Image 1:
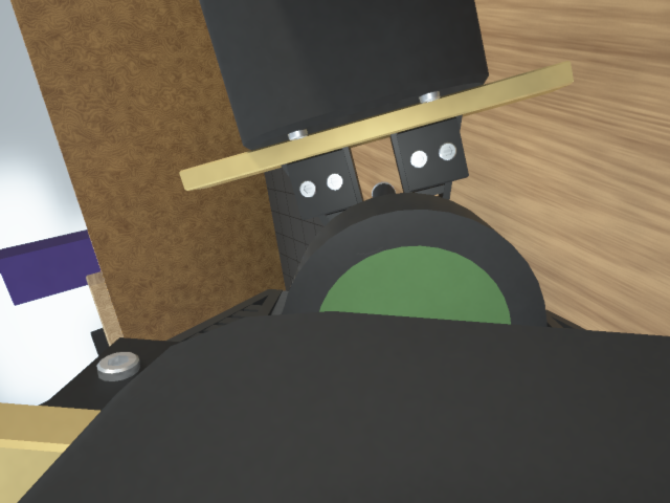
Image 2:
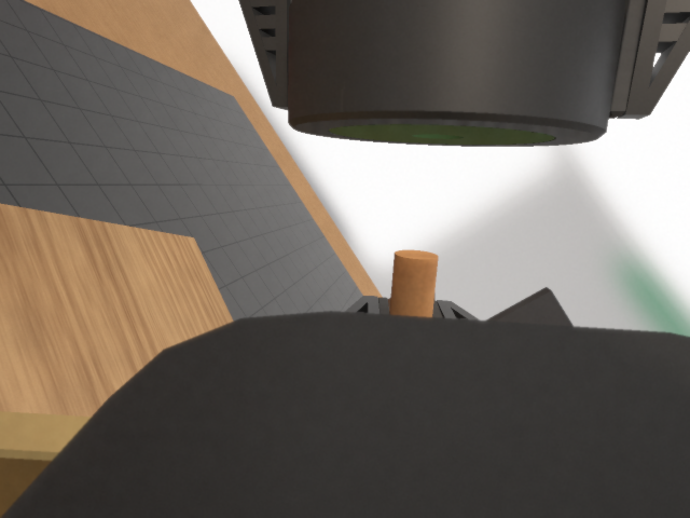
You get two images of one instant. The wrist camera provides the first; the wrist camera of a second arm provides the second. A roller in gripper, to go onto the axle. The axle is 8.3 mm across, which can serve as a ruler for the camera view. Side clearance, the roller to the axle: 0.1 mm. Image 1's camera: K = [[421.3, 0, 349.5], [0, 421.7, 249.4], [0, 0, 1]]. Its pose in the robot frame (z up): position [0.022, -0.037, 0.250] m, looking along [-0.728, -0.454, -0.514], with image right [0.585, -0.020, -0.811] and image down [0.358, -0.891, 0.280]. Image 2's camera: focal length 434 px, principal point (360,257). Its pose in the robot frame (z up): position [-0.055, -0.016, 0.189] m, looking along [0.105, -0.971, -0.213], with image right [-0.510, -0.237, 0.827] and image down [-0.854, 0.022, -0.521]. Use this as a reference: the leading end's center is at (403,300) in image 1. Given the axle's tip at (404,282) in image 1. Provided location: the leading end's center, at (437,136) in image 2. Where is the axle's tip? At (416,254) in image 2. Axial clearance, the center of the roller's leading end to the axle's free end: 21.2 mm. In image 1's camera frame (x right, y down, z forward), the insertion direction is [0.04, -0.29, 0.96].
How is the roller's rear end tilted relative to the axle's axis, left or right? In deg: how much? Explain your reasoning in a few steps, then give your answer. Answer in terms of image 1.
Leading end at (403,300)
10 mm back along its center line: (408,321)
If it were straight, that would be at (407,321)
The difference has a component of 0.7 px right
At about 4.93 px/mm, that's 0.7 / 4.93 = 0.1 mm
Its rear end leans asin(0.1 / 10) = 1° that way, so its leading end points left
Answer: right, 1 degree

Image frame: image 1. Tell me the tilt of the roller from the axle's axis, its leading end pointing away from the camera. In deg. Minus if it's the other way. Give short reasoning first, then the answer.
If it were straight, the roller would be seen about 24° from end-on
It's seen about 26° from end-on
Its rear end leans 26 - 24 = 2° away from the camera, so its leading end points toward the camera
Answer: -2

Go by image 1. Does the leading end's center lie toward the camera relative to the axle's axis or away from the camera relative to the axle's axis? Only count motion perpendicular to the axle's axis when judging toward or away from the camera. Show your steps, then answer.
Image 1: leading end at (403,300), axle at (404,282)
Image 2: leading end at (437,136), axle at (416,254)
Let g be the gap along the axis, d the offset away from image 1's camera, and s the offset to the right in image 1
s ≈ -1.3 mm
In image 1 it looks 3.9 mm out along the axis: 0.37 g + 0.93 d + 0.01 s = 3.9
In image 2 it looks 20.0 mm out along the axis: 0.98 g + 0.2 d - 0.02 s = 20.0
Solving: g = 21.2 mm, d = -4.2 mm
Answer: toward
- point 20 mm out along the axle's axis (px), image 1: (412,314)
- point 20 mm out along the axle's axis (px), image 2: (426,144)
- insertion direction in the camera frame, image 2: [-0.06, 0.97, 0.22]
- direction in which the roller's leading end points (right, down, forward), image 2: [-0.05, 0.98, 0.20]
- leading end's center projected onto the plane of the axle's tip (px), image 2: (425,259)
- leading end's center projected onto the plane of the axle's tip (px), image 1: (396,269)
